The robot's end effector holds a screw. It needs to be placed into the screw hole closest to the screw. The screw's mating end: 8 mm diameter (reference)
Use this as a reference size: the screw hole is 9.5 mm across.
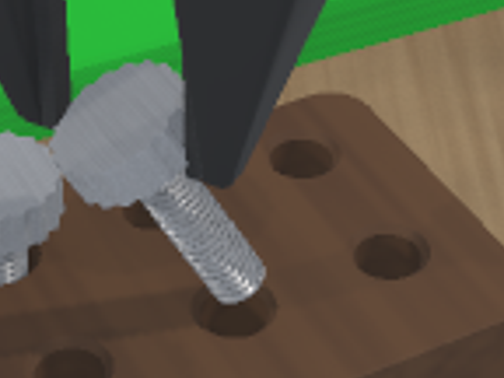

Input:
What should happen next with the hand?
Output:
Tilt the screw's rear end 28° right and 4° farther from the camera, pivoting on its leading end. Shift the screw 0.9 mm left and 1.6 mm closer to the camera. Then slide it straight in.
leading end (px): (240, 281)
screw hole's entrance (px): (233, 307)
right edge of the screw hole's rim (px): (268, 307)
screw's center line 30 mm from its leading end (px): (129, 136)
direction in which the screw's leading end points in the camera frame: [0.49, 0.70, 0.53]
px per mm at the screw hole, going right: 7.4
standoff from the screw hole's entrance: 3.2 mm
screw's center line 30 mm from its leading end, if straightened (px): (238, 104)
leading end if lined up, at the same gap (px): (233, 289)
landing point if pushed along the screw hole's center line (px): (240, 298)
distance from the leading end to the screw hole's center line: 1.9 mm
